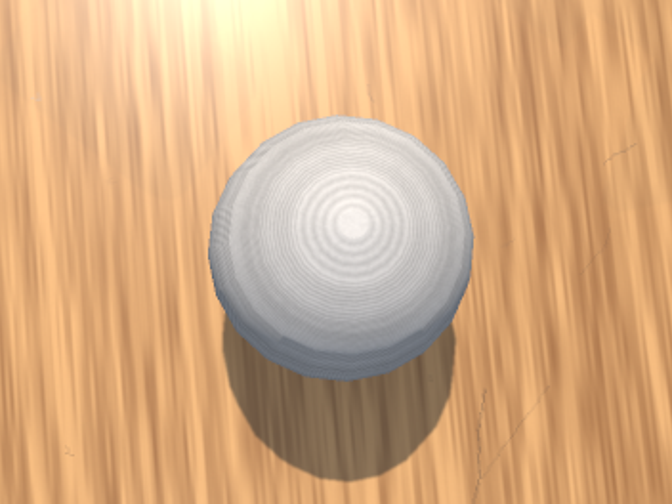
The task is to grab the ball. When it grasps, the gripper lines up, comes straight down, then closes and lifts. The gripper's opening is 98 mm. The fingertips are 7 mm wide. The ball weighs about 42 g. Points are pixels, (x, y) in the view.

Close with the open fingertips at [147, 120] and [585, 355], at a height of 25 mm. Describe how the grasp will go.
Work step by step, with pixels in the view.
Way in: clear.
The fingers overlap it by 26 mm from their tips.
Width at the pads: 50 mm
Once gripped, the pads press on it head-on.
Weight: about 42 g
Center of mass: [339, 250], 5 mm horizontally from the middle of where it's gripped
The pads can hold that.
Answer: It's held firmly, and lifts cleanly.
